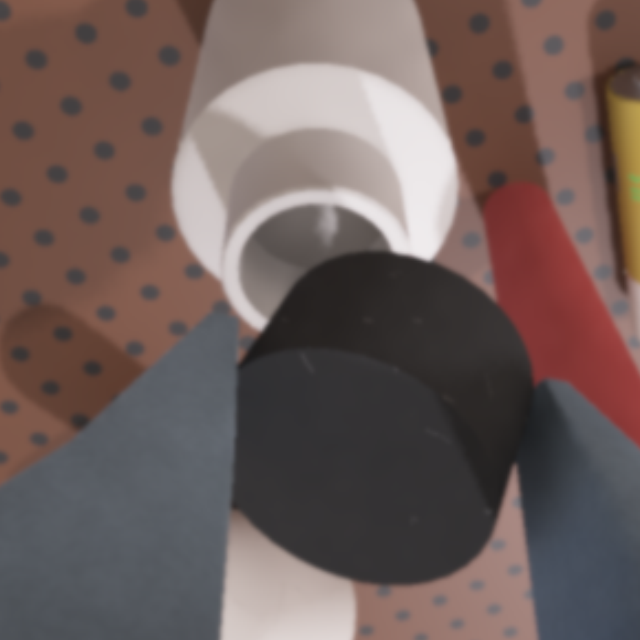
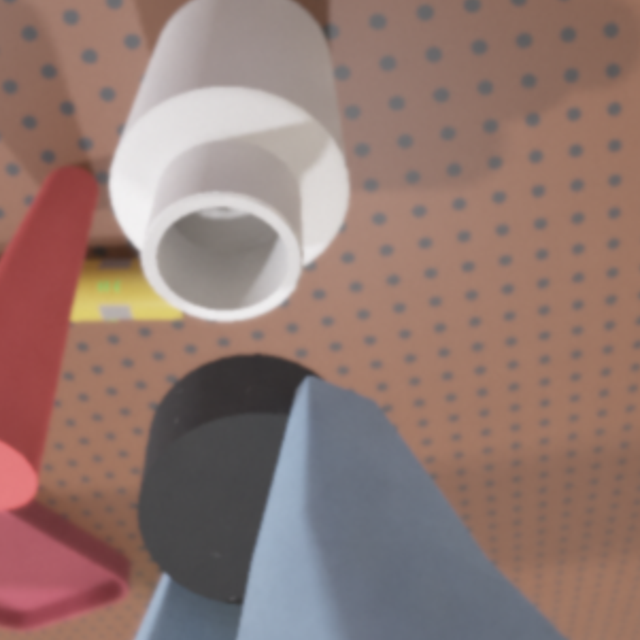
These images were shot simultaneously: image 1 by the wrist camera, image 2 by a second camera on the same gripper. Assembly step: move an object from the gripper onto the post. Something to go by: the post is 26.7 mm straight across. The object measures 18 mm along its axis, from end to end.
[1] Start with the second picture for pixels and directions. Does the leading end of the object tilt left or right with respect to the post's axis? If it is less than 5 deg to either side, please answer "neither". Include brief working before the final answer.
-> Leading end at [250, 446]
10 mm back along its center line: [253, 484]
If it were straight, that would be at [248, 503]
The difference has a component of 3.2 px right
At about 7.32 px/mm, that's 3.2 / 7.32 = 0.4 mm
Its back end leans asin(0.4 / 10) = 2° that way, so its leading end points left
=> neither

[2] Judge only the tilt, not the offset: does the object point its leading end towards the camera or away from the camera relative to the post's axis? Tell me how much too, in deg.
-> away, 21 deg

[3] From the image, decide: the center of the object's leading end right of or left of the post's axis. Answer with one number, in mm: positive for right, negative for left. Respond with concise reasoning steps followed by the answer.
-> Leading end at [250, 446], post at [222, 261]
Gap along the axis ≈ 30.1 mm
Pushed straight on, it lands at [256, 310]
Its miss has a component of 37.5 px right
Scale that way ≈ 5.94 px/mm
Offset = 37.5 / 5.94 = 6.3 mm
=> 6.3

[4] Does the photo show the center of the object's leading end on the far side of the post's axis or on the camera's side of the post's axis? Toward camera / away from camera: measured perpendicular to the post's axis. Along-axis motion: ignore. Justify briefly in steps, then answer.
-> The second picture: leading end at [250, 446], post at [222, 261]
The first picture: leading end at [401, 364], post at [317, 270]
Let g be the gap along the axis, d the offset away from the second picture's camera, and s the offset to the right in the second picture
s ≈ 6.3 mm
In the second picture it looks 26.2 mm out along the axis: 0.61 g + 0.79 d - 0.03 s = 26.2
In the first picture it looks 9.3 mm across the axis (right is positive): 0.99 d - 0.13 s = 9.3
Solving: g = 30.0 mm, d = 10.2 mm
=> far side
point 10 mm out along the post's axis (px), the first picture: [317, 313]
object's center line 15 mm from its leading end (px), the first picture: [357, 455]
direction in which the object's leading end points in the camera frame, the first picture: [0.28, -0.46, 0.84]
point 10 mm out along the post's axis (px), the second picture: [218, 301]
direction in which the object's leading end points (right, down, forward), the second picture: [-0.04, -0.53, 0.85]
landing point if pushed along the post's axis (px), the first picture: [385, 223]
